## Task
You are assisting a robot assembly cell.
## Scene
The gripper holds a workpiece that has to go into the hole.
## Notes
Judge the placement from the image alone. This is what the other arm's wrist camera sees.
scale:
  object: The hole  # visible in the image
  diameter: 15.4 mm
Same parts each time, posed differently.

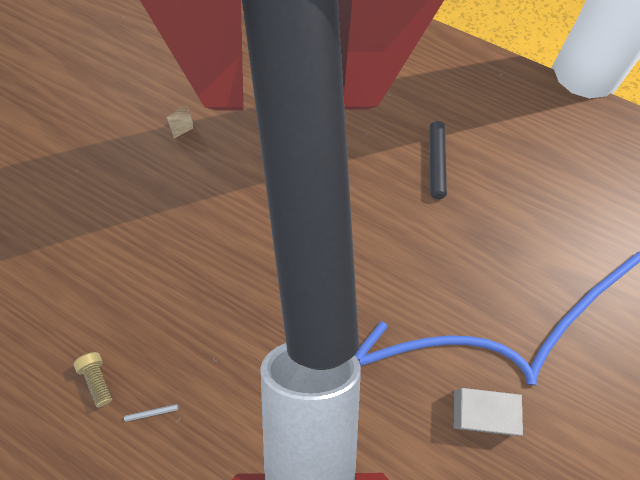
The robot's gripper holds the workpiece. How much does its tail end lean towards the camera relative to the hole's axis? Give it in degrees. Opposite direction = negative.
1.3
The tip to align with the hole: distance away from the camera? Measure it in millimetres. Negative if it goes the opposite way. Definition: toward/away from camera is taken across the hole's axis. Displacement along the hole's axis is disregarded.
1
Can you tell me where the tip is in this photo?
(323, 353)
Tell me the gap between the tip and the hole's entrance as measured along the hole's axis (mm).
3

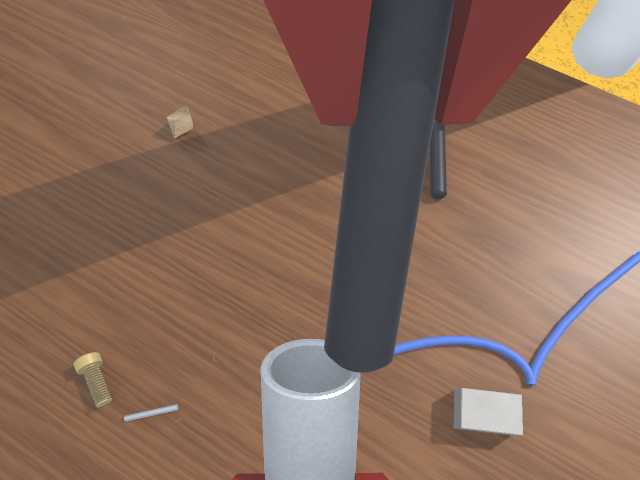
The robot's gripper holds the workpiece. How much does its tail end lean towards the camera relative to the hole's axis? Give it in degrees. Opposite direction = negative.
-1.9
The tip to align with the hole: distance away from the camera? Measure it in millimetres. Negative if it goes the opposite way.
-2
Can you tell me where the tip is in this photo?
(357, 357)
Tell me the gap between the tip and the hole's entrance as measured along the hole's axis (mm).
1

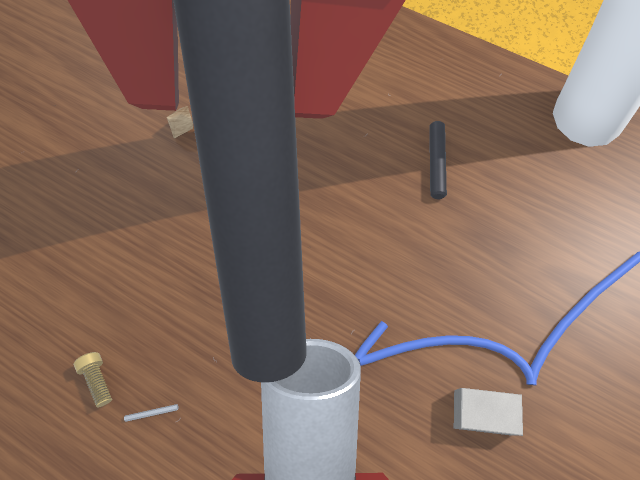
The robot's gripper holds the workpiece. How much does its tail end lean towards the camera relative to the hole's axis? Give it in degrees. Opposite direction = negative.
10.6
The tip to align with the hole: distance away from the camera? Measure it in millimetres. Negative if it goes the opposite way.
3
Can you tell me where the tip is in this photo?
(269, 360)
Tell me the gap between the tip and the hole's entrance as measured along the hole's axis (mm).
4

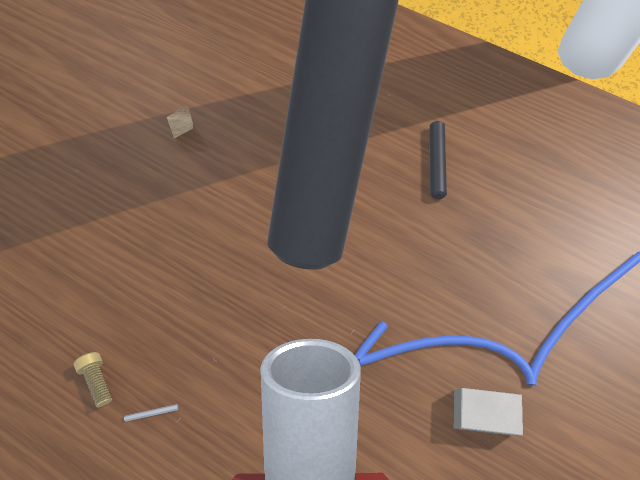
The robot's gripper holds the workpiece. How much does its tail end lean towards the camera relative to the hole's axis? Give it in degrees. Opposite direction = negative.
0.3
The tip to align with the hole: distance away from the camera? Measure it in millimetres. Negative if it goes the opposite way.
-2
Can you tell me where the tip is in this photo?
(303, 257)
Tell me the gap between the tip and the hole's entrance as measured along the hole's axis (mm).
22
